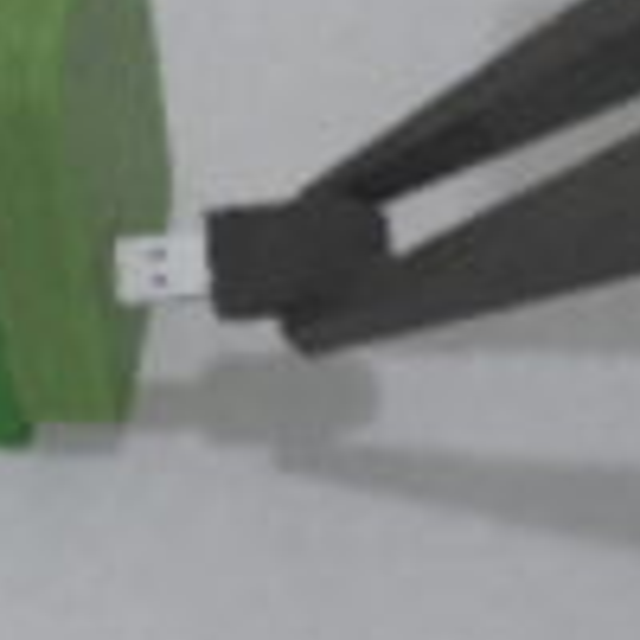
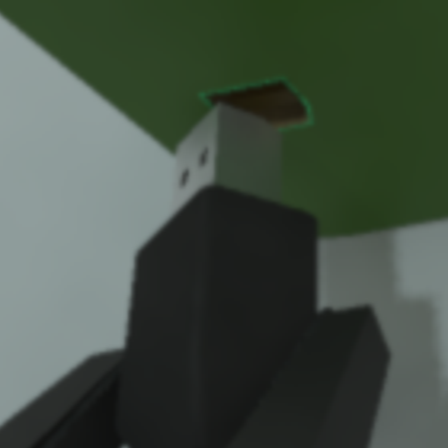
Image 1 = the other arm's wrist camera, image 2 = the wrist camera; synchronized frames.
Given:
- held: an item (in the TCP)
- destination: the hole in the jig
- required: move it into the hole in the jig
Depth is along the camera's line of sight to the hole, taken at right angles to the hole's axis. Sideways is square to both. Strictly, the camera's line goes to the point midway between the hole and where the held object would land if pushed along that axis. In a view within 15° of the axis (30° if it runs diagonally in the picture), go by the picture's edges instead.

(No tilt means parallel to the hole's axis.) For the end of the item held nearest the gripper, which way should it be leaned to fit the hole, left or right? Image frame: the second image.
left
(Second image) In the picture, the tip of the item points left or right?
left
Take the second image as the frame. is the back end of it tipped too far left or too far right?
right
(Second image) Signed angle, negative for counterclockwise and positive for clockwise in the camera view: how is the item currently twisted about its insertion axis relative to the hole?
-31°
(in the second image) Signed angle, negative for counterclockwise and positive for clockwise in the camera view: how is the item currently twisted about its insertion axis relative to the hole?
-31°
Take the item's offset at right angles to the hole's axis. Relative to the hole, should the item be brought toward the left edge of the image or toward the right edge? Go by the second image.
It should be brought toward the right edge.
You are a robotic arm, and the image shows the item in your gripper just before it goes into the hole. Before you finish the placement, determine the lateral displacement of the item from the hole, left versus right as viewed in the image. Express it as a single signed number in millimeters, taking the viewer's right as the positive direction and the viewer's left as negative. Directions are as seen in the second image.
-2.3 mm
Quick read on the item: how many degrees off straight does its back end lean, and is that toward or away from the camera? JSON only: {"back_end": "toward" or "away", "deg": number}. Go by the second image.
{"back_end": "toward", "deg": 8}
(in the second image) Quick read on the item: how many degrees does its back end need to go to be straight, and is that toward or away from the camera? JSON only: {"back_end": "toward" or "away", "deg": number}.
{"back_end": "away", "deg": 8}
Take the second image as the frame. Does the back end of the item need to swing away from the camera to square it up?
Yes
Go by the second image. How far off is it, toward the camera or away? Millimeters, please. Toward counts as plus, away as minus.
-3.8 mm
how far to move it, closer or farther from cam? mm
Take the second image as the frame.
closer, 3.8 mm
